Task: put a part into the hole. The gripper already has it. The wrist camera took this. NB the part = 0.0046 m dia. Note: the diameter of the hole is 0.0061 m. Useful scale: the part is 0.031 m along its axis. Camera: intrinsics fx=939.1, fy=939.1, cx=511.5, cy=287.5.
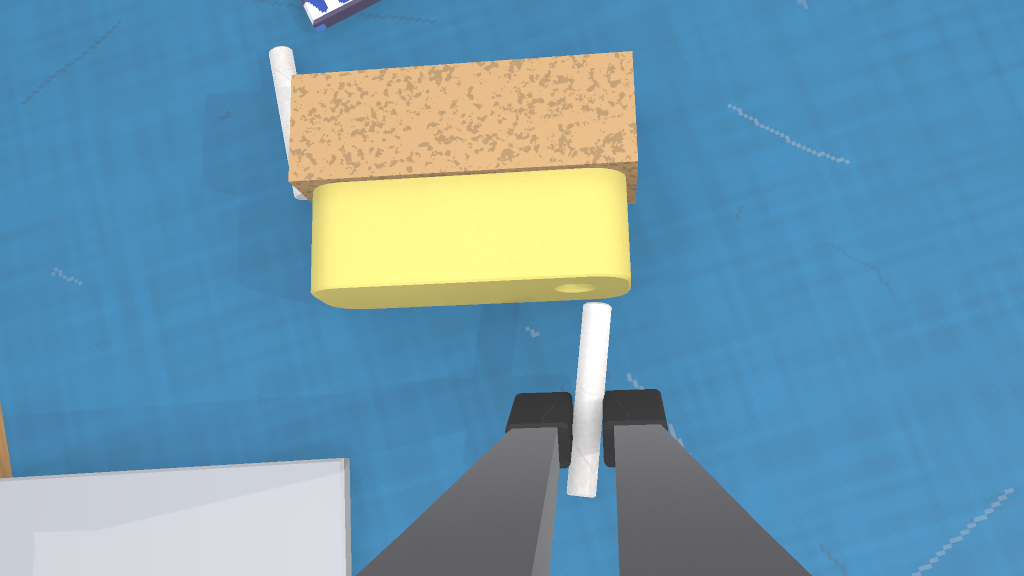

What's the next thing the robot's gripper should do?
Swing the part's tail end 7.2° right, pivoting on its leading end. Move the part 3.5 mm left and 4.1 mm farther from the camera. Then push it straight in.

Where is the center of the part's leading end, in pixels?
[597, 304]

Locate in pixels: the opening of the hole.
[575, 288]

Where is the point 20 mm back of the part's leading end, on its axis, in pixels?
[587, 426]

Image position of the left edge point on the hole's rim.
[558, 288]

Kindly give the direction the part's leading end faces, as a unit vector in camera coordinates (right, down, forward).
[0.10, -0.97, 0.20]

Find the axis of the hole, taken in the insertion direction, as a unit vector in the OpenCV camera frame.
[-0.02, -0.98, 0.21]

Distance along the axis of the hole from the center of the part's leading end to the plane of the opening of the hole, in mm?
3.7 mm

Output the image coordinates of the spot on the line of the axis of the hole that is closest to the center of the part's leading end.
[576, 309]

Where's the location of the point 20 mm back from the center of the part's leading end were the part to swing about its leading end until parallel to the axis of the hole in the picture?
[602, 427]

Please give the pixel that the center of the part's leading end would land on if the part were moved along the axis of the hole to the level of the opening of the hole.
[596, 282]

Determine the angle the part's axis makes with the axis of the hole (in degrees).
7.2
